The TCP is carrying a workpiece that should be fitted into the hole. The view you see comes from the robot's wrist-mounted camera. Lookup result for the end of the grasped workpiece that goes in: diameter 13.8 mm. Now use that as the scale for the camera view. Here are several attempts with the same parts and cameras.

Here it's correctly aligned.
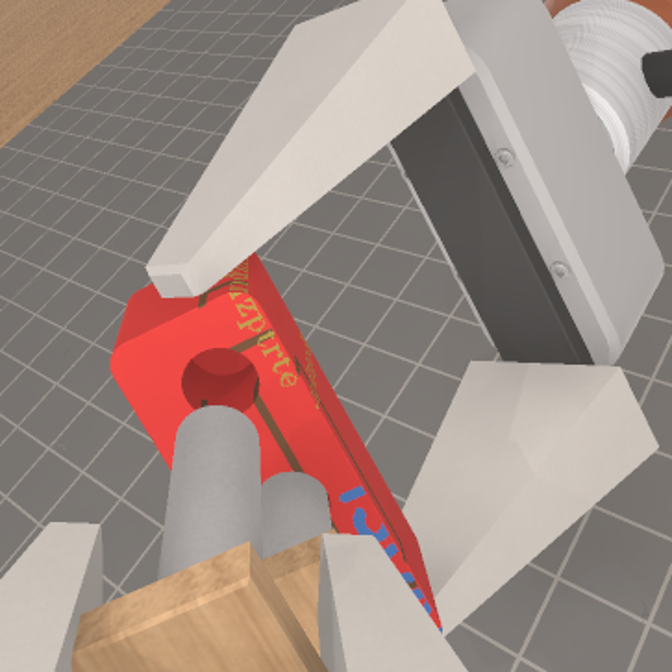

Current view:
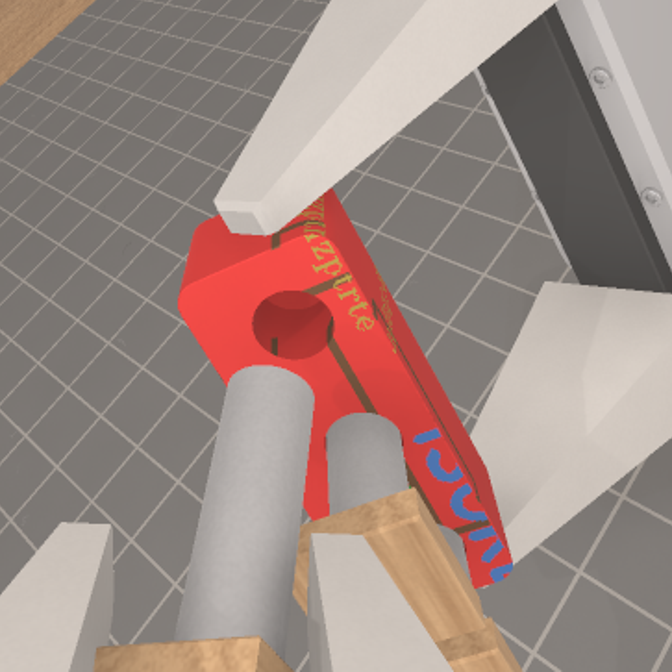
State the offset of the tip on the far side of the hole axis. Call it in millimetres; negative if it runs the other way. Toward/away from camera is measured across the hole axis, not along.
0
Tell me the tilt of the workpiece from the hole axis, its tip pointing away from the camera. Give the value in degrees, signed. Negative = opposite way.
-15
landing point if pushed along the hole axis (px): (273, 326)
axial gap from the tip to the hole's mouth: 19 mm

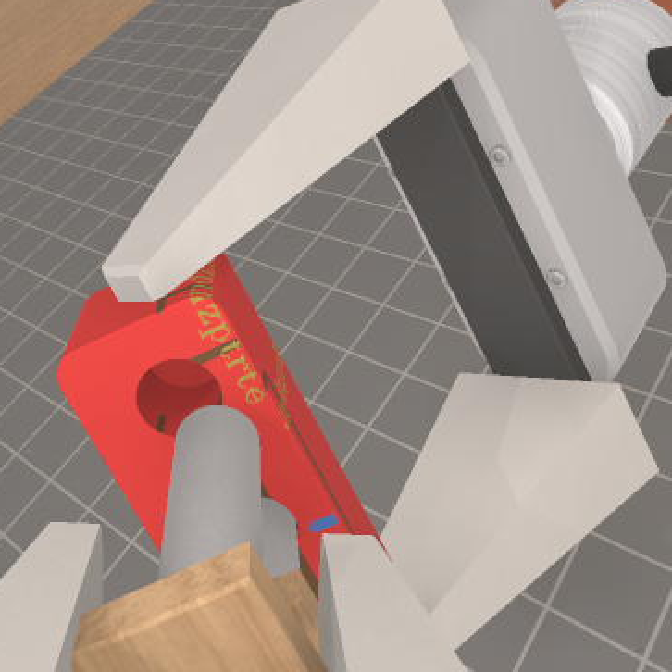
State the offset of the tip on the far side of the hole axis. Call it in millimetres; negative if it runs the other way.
5
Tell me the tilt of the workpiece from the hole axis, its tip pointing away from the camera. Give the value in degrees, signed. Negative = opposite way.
0
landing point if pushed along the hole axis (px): (218, 431)
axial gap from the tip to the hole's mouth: 3 mm

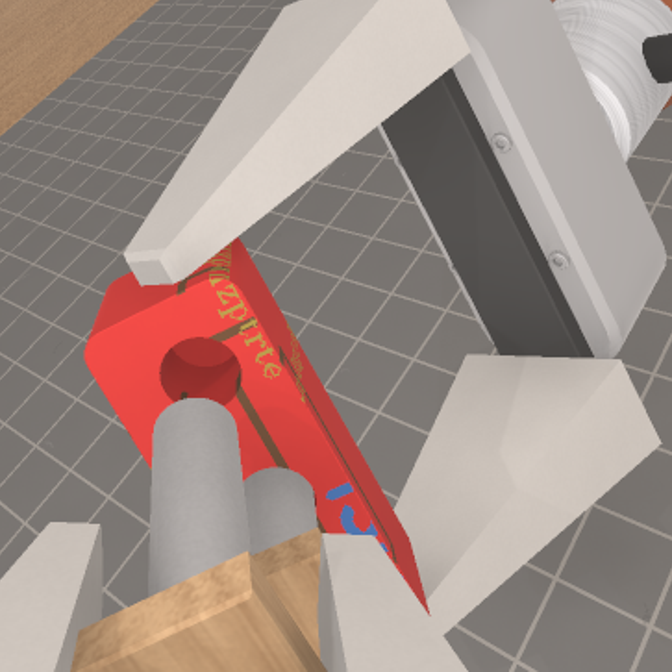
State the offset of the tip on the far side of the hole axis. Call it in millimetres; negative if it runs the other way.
4
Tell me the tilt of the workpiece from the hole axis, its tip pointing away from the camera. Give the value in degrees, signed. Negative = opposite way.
-3
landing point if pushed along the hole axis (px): (198, 395)
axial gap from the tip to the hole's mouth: 12 mm

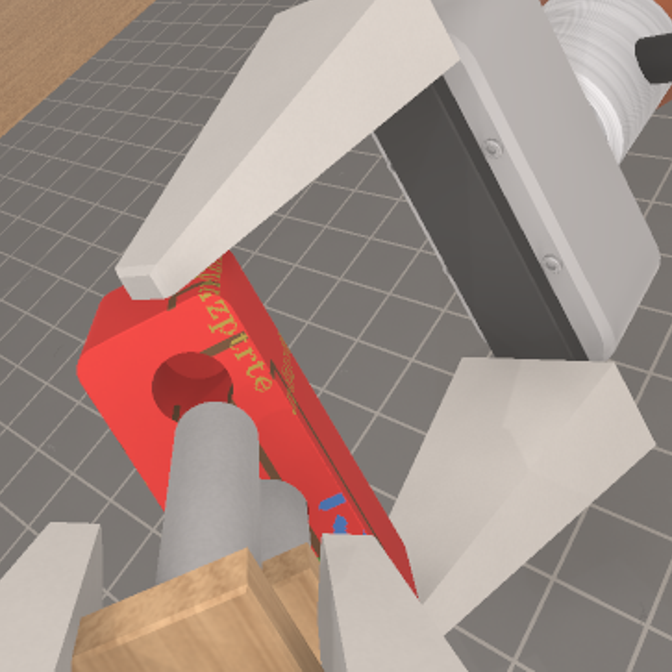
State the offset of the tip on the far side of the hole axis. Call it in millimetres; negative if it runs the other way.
1
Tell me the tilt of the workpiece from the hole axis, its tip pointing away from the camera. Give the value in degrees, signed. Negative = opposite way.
-1
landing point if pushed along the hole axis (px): (218, 398)
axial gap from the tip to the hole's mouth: 12 mm

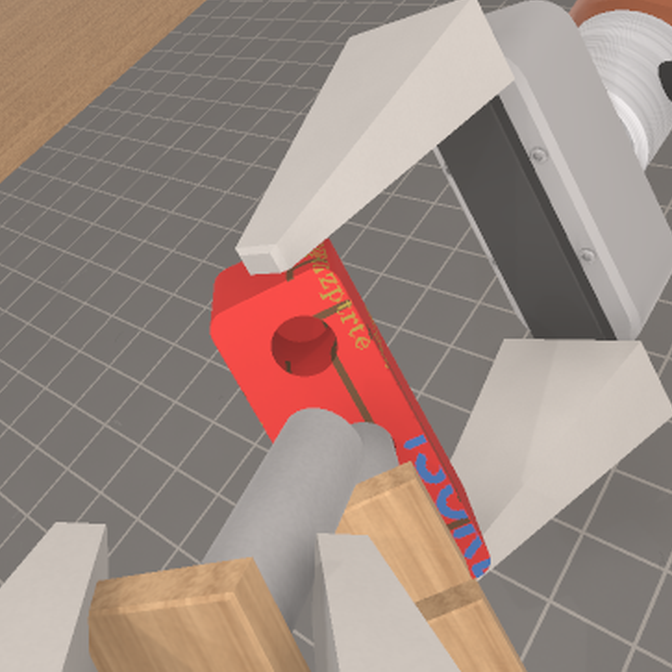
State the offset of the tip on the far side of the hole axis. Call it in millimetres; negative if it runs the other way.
-8
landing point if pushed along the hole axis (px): (304, 312)
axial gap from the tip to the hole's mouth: 49 mm

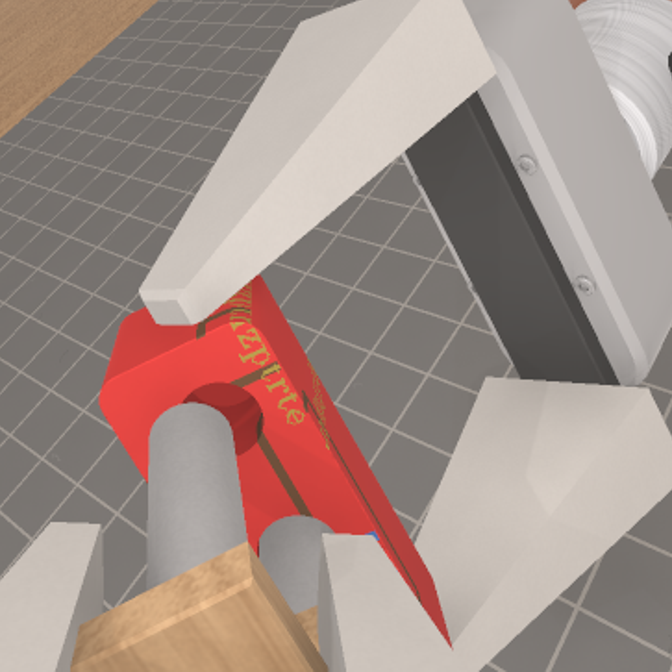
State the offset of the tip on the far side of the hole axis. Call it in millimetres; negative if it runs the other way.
1
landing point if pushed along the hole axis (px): (192, 424)
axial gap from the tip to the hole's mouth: 4 mm

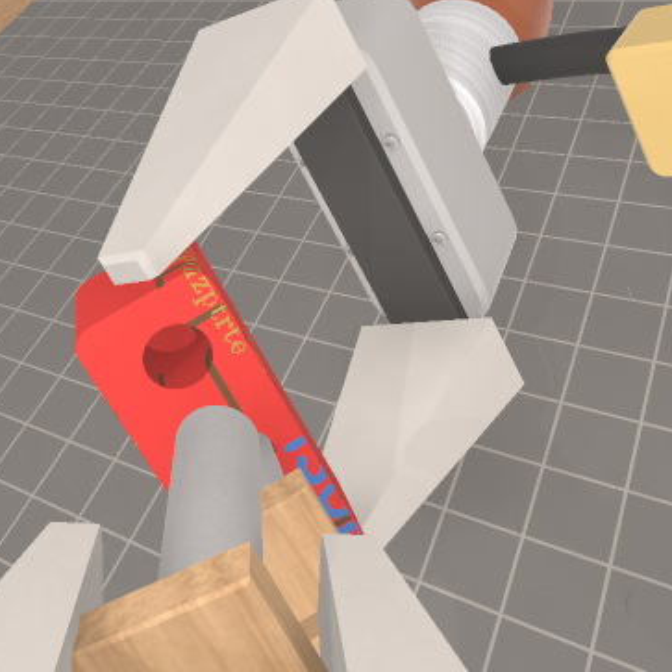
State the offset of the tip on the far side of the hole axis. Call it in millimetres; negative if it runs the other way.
-3
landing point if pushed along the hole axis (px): (188, 342)
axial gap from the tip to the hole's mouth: 36 mm
